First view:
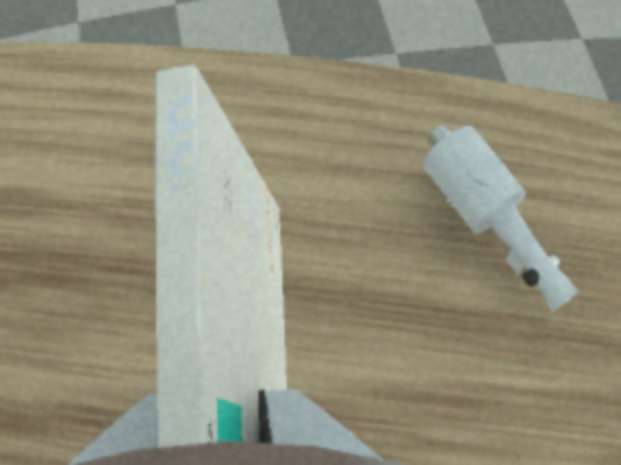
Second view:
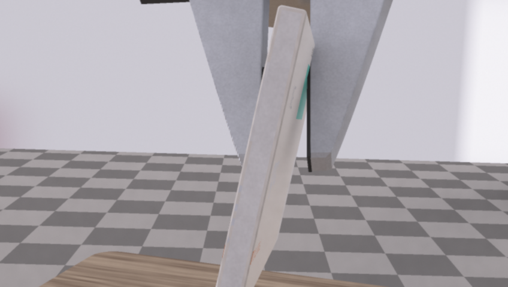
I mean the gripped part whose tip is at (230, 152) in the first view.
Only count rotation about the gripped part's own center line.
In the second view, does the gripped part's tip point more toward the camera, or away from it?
toward

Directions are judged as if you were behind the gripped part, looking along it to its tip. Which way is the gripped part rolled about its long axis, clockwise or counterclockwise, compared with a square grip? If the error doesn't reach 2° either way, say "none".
counterclockwise

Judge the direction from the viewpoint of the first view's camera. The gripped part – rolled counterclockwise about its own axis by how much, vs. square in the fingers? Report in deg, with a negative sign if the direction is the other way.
14.0
